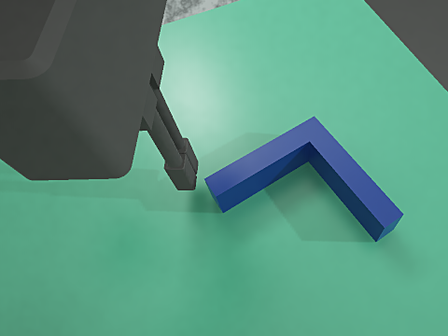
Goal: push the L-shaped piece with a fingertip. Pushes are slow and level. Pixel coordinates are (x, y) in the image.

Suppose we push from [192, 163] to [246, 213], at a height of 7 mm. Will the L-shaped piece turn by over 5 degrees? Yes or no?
Yes
